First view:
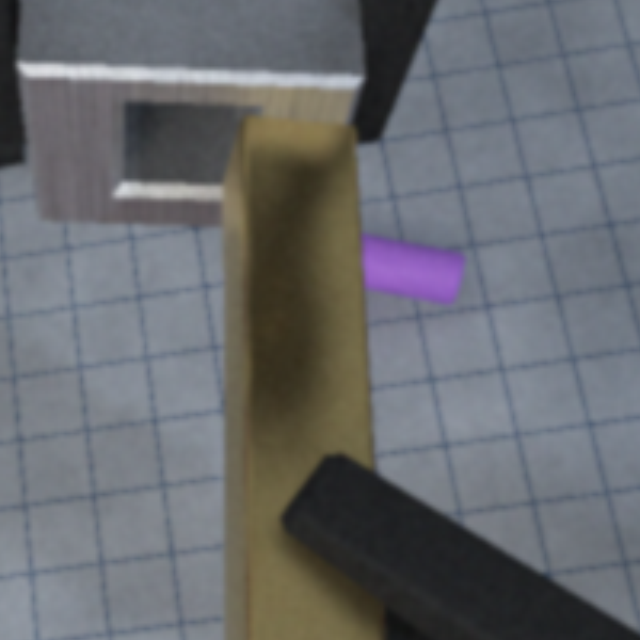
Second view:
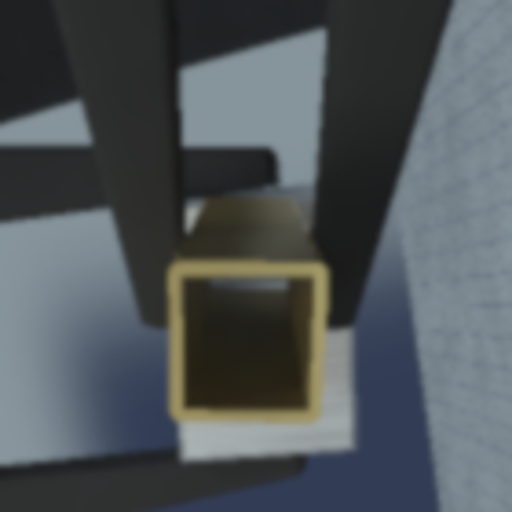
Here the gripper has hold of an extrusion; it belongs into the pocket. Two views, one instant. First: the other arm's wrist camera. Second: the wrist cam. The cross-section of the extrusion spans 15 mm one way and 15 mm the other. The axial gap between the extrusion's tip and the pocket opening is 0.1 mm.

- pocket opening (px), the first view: [183, 153]
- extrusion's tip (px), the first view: [286, 159]
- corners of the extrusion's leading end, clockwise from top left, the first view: [241, 114], [358, 125], [326, 199], [221, 189]
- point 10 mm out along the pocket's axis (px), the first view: [182, 217]
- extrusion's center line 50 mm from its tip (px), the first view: [297, 512]
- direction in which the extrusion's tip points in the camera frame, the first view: [0.02, -0.94, 0.34]
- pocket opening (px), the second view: [253, 335]
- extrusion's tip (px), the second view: [248, 247]
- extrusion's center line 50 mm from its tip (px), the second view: [248, 290]
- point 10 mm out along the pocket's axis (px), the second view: [253, 346]
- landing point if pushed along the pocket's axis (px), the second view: [248, 247]
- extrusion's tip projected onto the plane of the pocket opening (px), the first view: [286, 158]

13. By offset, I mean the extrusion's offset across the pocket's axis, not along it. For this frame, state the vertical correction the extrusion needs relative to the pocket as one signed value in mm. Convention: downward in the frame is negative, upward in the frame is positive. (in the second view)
-14 mm

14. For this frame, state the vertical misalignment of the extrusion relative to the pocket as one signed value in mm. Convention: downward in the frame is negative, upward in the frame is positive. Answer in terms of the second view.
+14 mm

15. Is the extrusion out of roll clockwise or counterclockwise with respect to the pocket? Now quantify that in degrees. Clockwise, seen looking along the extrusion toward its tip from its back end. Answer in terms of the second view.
clockwise, 4.7°

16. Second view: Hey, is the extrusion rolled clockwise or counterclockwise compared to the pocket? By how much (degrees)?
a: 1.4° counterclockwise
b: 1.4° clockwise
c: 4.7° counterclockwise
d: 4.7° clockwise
d
